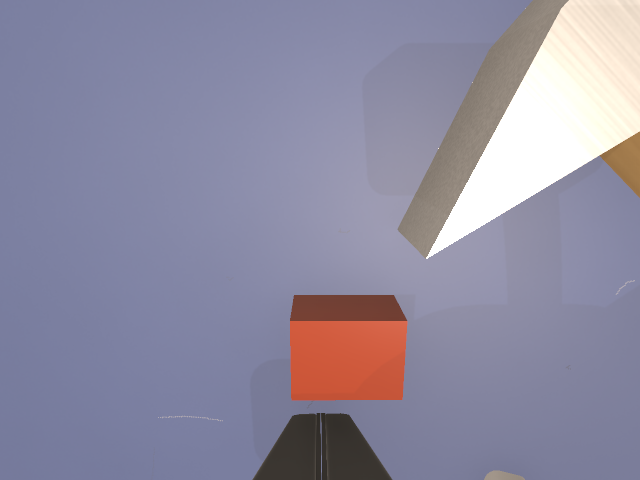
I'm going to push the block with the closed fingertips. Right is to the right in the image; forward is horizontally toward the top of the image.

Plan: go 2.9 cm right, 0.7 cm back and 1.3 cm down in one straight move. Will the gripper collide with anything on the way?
Yes
